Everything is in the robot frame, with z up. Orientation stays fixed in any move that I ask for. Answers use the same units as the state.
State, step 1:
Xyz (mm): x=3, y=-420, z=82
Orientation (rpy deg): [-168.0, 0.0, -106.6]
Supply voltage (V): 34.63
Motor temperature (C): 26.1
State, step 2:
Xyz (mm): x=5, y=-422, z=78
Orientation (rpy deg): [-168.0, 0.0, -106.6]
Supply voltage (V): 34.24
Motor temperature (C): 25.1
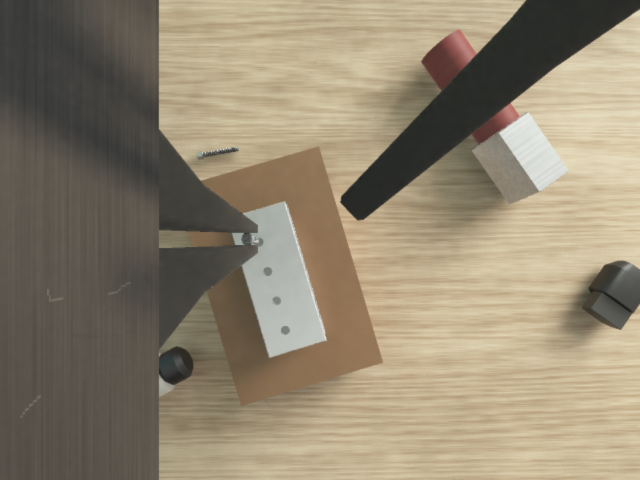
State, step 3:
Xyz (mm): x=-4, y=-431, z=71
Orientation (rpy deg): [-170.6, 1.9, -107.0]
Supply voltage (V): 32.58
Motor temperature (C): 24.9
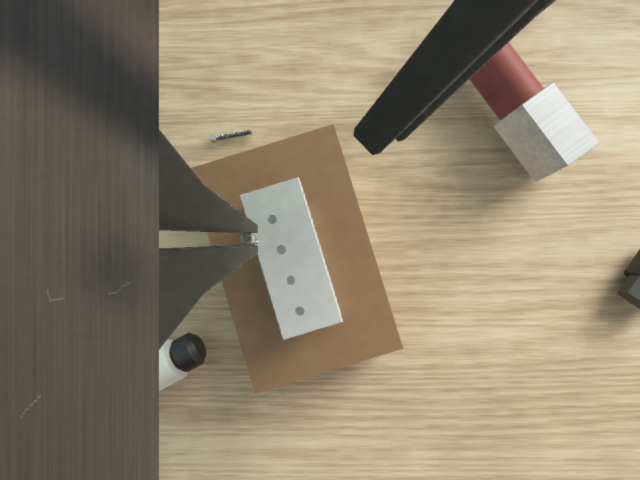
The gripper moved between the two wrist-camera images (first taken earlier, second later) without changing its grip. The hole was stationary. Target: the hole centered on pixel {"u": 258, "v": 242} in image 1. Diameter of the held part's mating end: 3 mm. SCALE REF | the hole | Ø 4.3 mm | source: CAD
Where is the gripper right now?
x=-4, y=-431, z=71

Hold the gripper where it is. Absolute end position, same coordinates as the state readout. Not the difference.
x=-4, y=-431, z=71
